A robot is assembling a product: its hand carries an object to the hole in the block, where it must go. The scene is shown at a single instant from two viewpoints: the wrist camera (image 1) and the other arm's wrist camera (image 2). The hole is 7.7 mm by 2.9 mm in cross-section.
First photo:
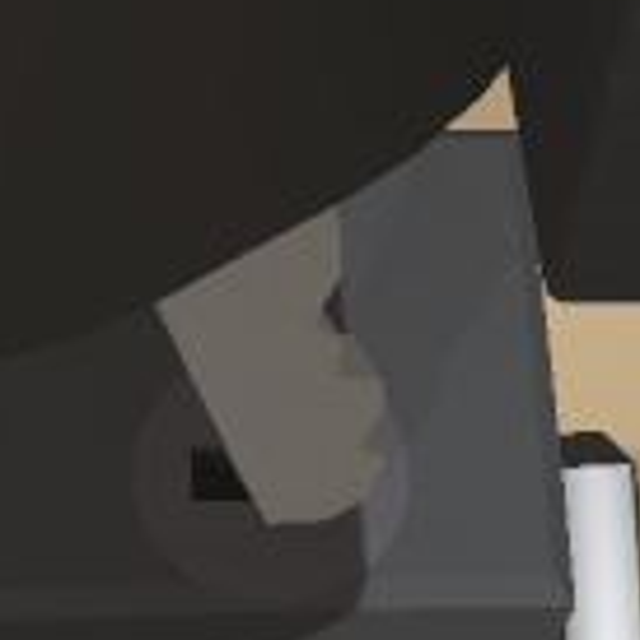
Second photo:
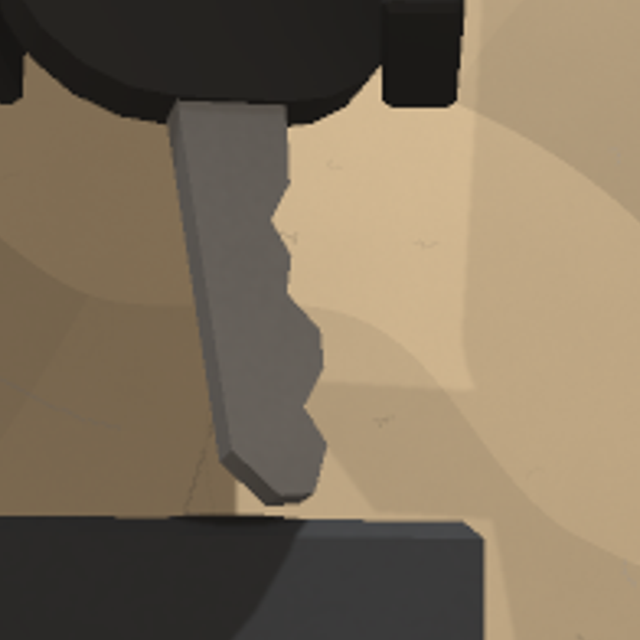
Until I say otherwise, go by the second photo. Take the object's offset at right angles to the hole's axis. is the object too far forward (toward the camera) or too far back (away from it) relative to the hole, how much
too far forward, 2.0 mm
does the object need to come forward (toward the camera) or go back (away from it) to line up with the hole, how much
back, 2.0 mm
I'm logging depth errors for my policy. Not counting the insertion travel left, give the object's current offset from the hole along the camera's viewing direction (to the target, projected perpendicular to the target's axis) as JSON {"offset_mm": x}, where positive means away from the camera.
{"offset_mm": -2.0}
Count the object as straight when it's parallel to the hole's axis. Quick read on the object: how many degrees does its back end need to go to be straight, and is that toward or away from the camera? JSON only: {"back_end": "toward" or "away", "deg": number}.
{"back_end": "toward", "deg": 2}
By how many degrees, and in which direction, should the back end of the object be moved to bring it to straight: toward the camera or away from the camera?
2°, toward the camera
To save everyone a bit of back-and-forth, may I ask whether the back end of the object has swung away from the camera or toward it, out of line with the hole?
Away
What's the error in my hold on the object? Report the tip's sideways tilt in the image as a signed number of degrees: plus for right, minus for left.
11°
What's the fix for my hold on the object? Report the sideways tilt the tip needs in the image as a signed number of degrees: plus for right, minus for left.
-11°
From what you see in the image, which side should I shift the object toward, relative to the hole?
The left
